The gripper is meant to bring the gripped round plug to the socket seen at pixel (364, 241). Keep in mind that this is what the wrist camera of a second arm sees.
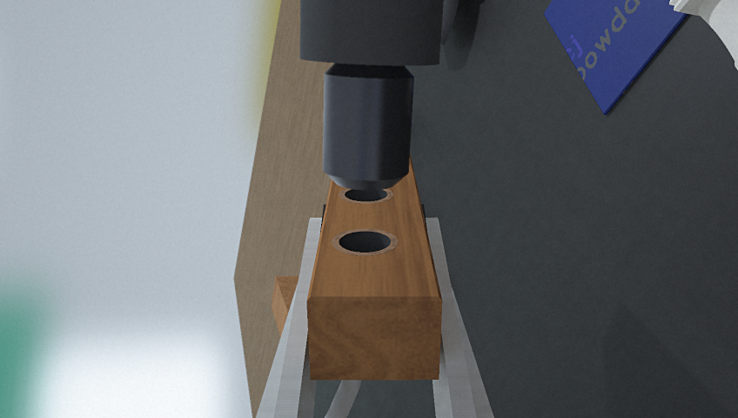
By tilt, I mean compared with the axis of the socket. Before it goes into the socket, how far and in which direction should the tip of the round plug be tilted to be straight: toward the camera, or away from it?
4° away from the camera
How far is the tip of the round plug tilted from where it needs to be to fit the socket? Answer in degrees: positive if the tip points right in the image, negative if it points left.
-2°
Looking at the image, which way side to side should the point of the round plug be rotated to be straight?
Right
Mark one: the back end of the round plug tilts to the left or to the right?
right
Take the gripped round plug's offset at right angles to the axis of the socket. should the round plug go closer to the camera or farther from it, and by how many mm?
farther from the camera, 41.5 mm
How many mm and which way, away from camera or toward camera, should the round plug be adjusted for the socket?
41.5 mm away from the camera.
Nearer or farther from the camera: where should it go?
farther
